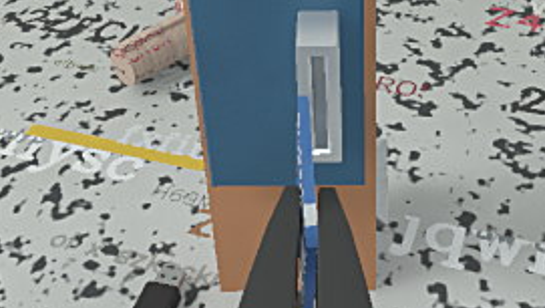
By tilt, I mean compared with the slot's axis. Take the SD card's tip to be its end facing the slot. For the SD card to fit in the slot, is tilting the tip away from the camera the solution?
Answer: Yes

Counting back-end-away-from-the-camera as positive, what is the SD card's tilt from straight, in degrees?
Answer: 14 degrees

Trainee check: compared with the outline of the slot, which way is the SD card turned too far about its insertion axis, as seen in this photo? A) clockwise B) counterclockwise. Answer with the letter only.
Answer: A

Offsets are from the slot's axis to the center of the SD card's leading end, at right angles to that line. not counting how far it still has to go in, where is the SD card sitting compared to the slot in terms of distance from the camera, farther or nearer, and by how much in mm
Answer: nearer, 3 mm

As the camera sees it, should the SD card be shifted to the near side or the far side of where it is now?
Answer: the far side

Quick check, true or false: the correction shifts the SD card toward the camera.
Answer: False

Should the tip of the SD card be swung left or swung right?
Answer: It should be swung right.

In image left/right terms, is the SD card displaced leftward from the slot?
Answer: Yes
